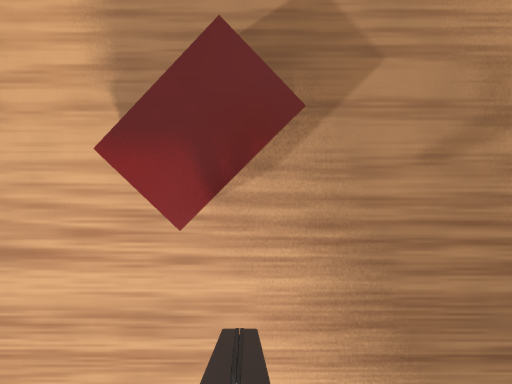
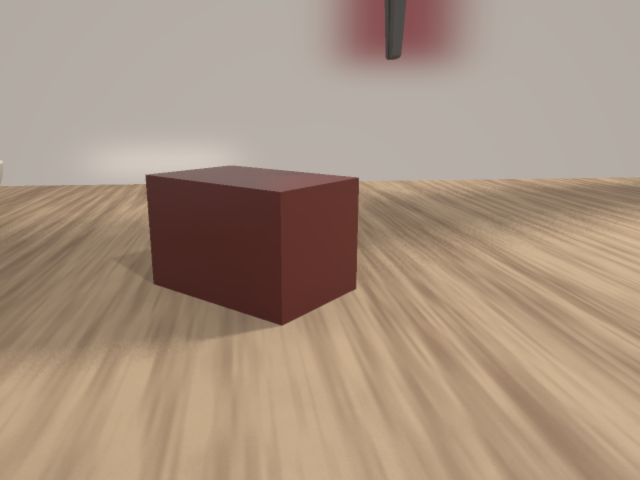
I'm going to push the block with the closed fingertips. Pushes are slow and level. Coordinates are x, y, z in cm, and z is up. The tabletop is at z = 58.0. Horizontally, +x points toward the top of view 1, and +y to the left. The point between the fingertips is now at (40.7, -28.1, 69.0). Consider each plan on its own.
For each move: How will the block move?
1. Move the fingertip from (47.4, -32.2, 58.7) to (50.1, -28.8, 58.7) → It slides, and turns counterclockwise by about 30° (seen from above).
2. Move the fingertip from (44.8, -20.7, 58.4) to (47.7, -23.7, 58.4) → It slides, and turns clockwise by about 10° (seen from above).
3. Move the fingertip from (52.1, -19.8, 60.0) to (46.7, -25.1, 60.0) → It slides, and turns counterclockwise by about 30° (seen from above).
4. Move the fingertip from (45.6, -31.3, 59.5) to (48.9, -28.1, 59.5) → It slides, and turns counterclockwise by about 25° (seen from above).
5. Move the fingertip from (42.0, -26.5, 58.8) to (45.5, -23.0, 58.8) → It slides, and turns clockwise by about 30° (seen from above).
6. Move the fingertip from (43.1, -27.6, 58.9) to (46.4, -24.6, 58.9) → It slides, and turns clockwise by about 30° (seen from above).
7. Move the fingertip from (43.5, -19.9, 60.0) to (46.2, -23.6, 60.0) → It slides along with almost no turn.
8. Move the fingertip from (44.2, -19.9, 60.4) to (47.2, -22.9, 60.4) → It slides, and turns clockwise by about 5° (seen from above).
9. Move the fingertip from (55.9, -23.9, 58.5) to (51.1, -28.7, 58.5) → It slides, and turns clockwise by about 25° (seen from above).
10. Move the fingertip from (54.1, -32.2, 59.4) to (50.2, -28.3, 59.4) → It slides along with almost no turn.
